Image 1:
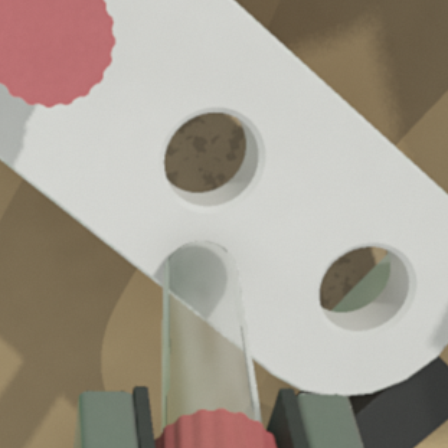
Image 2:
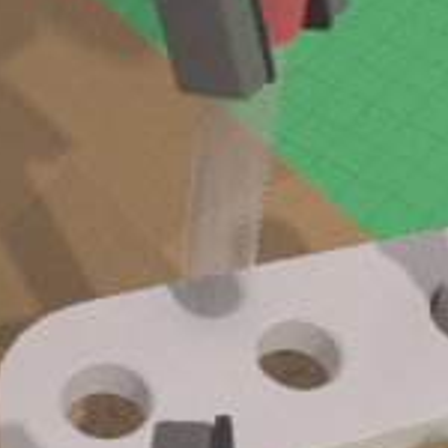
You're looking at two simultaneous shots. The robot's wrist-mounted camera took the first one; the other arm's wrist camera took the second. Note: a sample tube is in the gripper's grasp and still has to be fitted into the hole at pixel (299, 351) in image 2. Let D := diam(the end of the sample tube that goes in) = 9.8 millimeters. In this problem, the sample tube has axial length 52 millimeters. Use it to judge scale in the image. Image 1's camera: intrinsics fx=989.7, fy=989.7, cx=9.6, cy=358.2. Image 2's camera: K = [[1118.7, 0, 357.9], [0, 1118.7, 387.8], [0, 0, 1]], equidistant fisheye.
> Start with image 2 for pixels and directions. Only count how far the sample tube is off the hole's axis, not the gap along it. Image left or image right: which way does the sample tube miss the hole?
Image left

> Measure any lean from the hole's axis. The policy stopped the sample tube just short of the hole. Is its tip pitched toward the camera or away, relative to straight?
Its tip is pitched toward the camera.

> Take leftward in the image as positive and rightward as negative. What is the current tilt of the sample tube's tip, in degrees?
-3°

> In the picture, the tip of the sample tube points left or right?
right

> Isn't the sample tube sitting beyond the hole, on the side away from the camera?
Yes
